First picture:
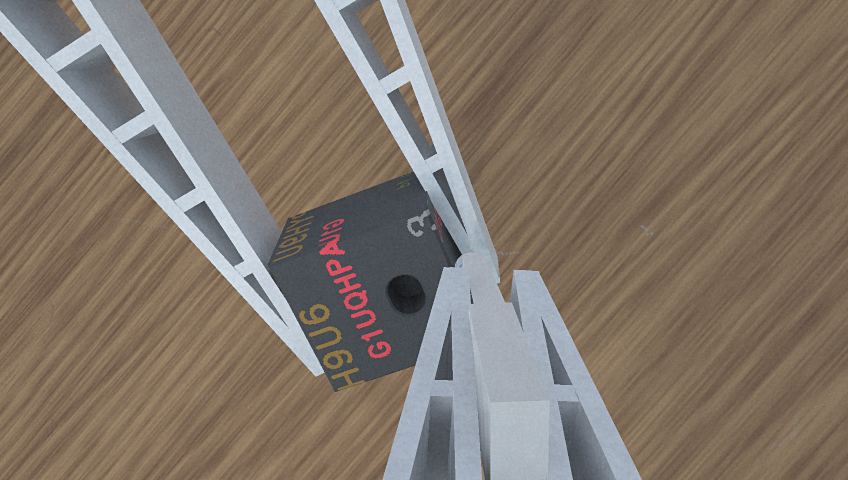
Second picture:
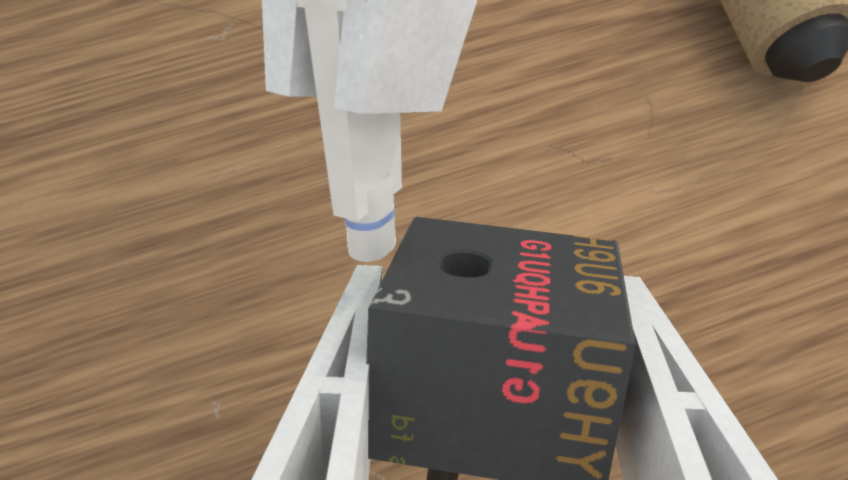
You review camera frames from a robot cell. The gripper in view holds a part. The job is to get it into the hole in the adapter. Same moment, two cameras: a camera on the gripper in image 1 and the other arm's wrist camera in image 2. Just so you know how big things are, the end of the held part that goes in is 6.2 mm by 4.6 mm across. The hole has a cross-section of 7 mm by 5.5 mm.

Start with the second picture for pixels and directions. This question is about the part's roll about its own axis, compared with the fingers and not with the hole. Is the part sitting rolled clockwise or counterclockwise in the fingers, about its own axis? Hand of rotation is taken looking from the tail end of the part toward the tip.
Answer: counterclockwise
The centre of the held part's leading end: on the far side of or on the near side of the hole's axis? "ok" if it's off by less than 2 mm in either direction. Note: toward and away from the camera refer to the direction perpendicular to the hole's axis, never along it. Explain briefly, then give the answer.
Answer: The second picture: tip at [372, 249], hole at [465, 262]
The first picture: tip at [470, 271], hole at [406, 295]
Let g be the gap along the axis, d the offset away from the second picture's camera, and s the offset to the right in the second picture
s ≈ -10.8 mm
In the second picture it looks 0.6 mm out along the axis: 0.91 g + 0.42 d + 0.03 s = 0.6
In the first picture it looks 9.6 mm across the axis (right is positive): 0.54 d - 0.84 s = 9.6
Solving: g = 0.6 mm, d = 1.0 mm
=> ok
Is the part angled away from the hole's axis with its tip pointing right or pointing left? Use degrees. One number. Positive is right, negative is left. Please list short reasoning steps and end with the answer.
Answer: Tip at [372, 249]
10 mm back along its center line: [366, 170]
If it were straight, that would be at [375, 166]
The difference has a component of 8.4 px left
At about 9.08 px/mm, that's 8.4 / 9.08 = 0.9 mm
Its tail end leans asin(0.9 / 10) = 5° that way, so its tip points right
=> +5
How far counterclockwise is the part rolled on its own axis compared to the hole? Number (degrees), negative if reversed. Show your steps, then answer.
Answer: Across its tip, its midline runs from [355, 244] to [389, 253]
Matched to the hole, that would run from [353, 247] to [392, 250]
So it's rolled about 20° clockwise
=> -20
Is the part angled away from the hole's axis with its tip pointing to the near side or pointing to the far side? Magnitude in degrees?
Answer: far side, 6°
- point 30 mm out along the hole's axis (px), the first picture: [400, 412]
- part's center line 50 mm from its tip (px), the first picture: [515, 443]
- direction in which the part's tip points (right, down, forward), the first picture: [-0.02, -0.27, 0.96]
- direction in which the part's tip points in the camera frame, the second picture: [0.03, 0.87, 0.49]
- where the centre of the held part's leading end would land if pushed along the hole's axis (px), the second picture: [372, 253]
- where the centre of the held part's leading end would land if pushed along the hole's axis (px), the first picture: [469, 269]
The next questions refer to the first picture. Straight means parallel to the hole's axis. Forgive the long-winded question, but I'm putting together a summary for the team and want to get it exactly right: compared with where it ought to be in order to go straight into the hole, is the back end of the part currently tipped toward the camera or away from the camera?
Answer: Toward
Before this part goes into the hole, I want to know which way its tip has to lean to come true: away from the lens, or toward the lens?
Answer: Toward the lens
